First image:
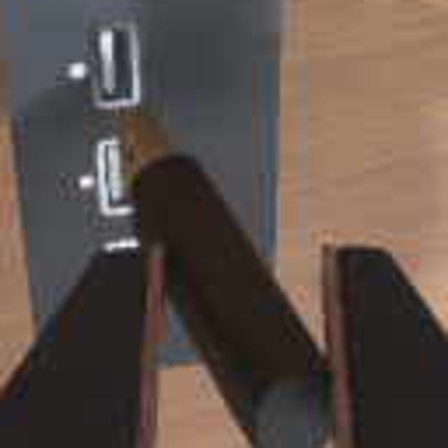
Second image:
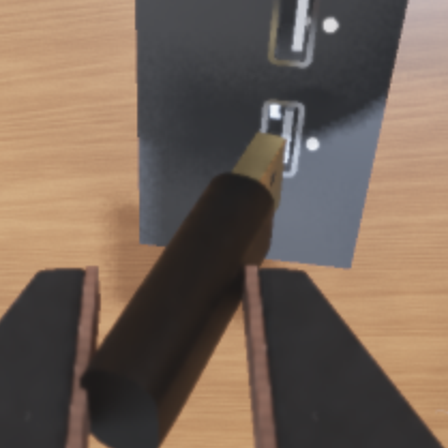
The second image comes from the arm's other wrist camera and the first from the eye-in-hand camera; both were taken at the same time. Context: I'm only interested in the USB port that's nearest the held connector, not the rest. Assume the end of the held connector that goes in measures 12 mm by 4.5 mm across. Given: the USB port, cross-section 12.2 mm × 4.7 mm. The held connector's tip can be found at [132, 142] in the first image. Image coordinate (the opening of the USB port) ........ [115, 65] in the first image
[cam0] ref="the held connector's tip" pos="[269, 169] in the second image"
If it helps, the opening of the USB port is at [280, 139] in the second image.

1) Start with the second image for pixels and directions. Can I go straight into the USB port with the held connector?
Not yet. Swing the held connector's rear end 13.7° right, pivoting on its tip. Shift the held connector 1.0 mm right and 3.2 mm away from the camera. Then guide it straight in.

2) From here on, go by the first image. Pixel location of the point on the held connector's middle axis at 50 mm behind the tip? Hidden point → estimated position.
[297, 419]

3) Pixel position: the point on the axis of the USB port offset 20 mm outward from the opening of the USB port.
[131, 158]

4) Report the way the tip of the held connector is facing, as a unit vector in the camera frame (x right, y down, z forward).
[-0.39, -0.53, 0.75]

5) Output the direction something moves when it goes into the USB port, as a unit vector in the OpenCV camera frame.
[-0.16, -0.58, 0.80]

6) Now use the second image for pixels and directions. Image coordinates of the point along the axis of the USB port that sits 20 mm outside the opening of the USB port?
[268, 215]

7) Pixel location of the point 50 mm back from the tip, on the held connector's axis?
[119, 414]

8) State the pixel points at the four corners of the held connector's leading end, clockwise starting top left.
[257, 130], [287, 137], [280, 205], [252, 198]

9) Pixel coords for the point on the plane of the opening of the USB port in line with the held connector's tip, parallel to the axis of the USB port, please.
[276, 121]

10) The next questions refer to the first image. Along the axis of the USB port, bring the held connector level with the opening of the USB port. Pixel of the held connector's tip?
[122, 83]

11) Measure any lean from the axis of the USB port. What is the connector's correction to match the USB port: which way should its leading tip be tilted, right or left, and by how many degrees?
Right, 13.7 degrees
